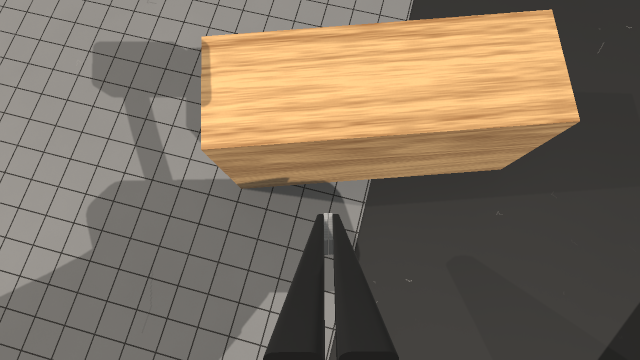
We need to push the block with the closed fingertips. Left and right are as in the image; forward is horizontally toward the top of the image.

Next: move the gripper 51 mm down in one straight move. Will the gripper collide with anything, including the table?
No.

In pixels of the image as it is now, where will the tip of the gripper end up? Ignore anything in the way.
[328, 233]

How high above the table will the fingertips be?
18 mm

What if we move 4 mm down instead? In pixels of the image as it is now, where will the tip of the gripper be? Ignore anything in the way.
[328, 220]

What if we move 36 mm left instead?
[241, 220]

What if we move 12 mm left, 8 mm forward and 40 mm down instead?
[304, 216]
